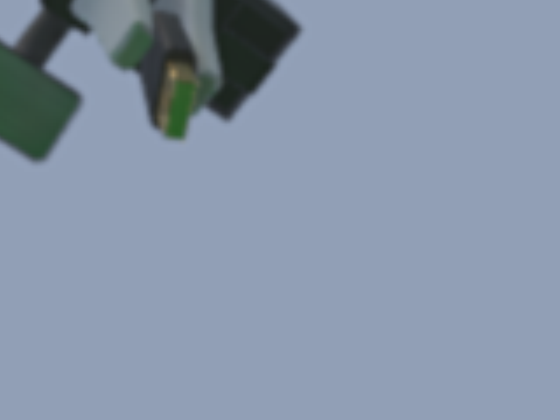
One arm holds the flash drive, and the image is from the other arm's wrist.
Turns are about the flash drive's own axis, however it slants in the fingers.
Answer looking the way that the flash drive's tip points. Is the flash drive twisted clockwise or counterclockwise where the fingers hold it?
clockwise
